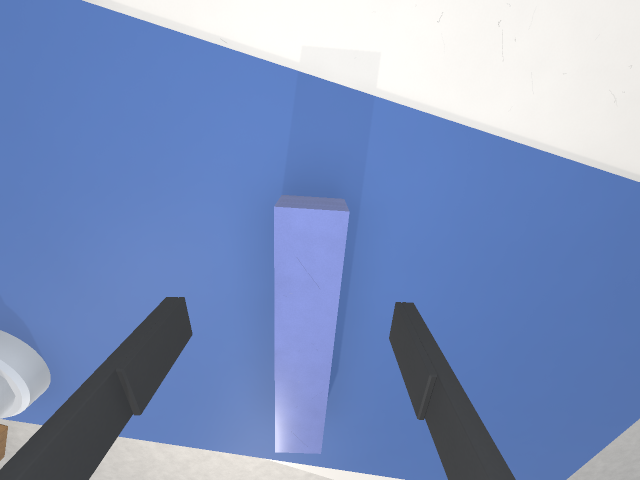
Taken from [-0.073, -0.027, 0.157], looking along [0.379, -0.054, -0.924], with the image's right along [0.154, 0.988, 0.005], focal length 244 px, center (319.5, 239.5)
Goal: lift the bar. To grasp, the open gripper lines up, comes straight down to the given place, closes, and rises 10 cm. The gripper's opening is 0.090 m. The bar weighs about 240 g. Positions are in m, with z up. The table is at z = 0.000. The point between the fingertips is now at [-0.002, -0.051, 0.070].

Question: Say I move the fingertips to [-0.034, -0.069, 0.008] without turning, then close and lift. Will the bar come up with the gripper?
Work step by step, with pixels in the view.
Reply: Open fingertips: [191, 213] and [334, 217]
Their height above the table: 0.008 m
Way in: a finger hits the bar at [338, 211].
Answer: No.
